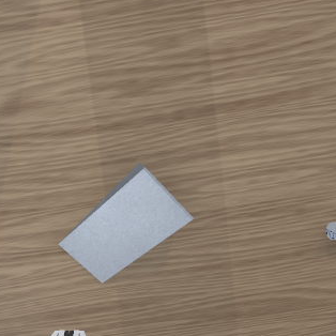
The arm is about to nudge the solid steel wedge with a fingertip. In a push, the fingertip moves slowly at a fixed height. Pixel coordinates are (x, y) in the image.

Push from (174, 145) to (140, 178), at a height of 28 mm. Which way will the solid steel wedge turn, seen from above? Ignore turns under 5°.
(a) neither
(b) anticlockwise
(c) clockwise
b
